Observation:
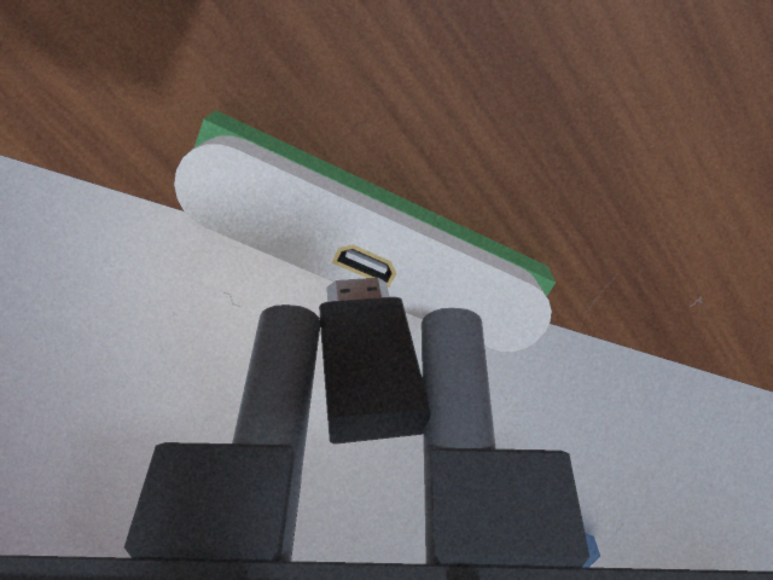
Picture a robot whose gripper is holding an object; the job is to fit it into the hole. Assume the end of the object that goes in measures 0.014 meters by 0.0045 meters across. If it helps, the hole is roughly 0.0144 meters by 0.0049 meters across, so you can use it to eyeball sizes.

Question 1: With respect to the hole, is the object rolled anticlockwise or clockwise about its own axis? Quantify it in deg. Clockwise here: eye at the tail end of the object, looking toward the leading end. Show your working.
Across its leading end, its midline runs from (326, 287) to (386, 283)
Matched to the hole, that would run from (329, 277) to (383, 293)
So it's rolled about 25° anticlockwise
Final answer: Anticlockwise, 25°
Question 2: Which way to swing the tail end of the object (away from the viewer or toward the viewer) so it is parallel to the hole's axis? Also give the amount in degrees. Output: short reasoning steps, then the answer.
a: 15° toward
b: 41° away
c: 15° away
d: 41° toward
If it were straight, the object would be seen about 25° from end-on
It's seen about 40° from end-on
Its tail end leans 40 - 25 = 15° away from the viewer, so its leading end points toward the viewer
Final answer: a
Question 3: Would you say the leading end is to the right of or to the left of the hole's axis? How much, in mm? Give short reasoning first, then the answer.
Leading end at (356, 285), hole at (366, 264)
Gap along the axis ≈ 13.4 mm
Pushed straight in, it lands at (358, 263)
Its miss has a component of 7.6 px to the left
Scale that way ≈ 3.9 px/mm
Offset = 7.6 / 3.9 = 1.9 mm
Final answer: Left, 1.9 mm
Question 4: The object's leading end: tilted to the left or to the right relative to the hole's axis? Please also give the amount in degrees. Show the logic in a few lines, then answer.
Leading end at (356, 285)
30 mm back along its center line: (372, 383)
If it were straight, that would be at (350, 354)
The difference has a component of 24.6 px to the right
At about 5.29 px/mm, that's 24.6 / 5.29 = 4.7 mm
Its tail end leans asin(4.7 / 30) = 9° that way, so its leading end points to the left
Final answer: Left, 9°
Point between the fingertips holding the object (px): (371, 321)
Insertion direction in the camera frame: [-0.02, -0.43, 0.90]
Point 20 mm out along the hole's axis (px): (364, 298)
